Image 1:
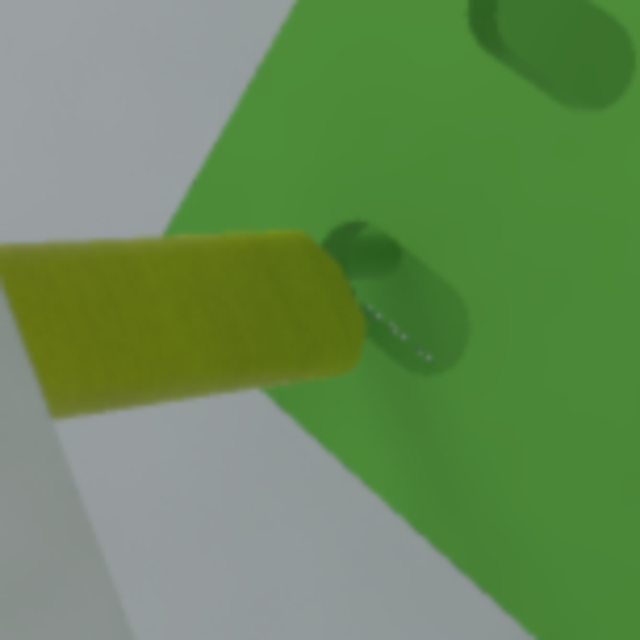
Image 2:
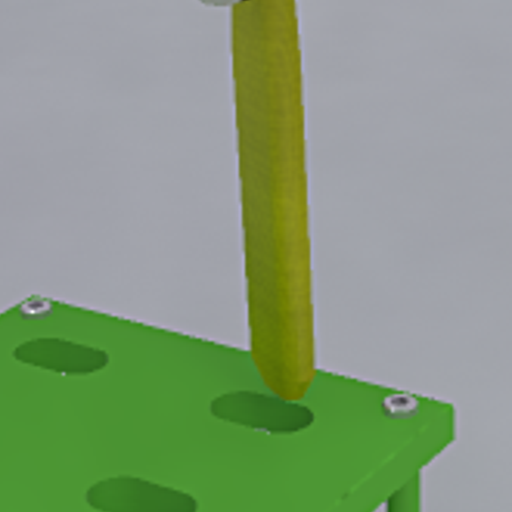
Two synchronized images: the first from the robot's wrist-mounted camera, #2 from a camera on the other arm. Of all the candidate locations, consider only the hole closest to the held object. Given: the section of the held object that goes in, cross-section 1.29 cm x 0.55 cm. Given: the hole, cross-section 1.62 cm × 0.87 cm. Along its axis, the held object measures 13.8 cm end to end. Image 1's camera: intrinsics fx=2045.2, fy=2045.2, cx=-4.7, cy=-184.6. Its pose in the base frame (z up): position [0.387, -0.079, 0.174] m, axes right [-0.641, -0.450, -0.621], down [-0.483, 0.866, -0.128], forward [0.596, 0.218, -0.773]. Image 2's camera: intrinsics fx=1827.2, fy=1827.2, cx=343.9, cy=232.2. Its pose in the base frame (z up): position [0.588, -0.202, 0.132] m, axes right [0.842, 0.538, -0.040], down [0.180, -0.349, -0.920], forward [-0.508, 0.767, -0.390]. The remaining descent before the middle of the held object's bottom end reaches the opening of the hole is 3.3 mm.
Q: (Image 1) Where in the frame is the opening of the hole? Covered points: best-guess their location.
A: [390, 297]

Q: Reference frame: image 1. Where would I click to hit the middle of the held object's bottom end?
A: [337, 299]

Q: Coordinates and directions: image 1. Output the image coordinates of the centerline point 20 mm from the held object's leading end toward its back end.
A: [213, 312]

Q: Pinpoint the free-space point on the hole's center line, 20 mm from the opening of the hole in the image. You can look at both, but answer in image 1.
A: [273, 310]

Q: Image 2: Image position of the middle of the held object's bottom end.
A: [284, 389]

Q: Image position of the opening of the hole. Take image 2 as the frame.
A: [261, 411]

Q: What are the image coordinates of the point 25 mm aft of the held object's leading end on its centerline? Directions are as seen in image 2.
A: [275, 225]

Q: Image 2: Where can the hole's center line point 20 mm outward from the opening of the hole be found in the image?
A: [252, 283]

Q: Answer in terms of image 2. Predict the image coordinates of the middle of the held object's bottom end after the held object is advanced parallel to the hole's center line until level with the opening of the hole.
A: [285, 410]

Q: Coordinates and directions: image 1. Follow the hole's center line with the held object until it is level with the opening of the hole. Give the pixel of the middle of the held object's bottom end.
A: [355, 297]

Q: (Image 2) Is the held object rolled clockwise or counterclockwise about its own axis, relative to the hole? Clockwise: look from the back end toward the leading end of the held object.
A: clockwise

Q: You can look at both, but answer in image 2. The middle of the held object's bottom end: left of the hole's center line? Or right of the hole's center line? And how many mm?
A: 3.4 mm right

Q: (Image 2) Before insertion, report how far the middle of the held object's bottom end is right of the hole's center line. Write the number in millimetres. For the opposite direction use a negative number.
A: 3.4

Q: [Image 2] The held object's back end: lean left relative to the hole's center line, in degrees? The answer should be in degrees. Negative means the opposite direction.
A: 0
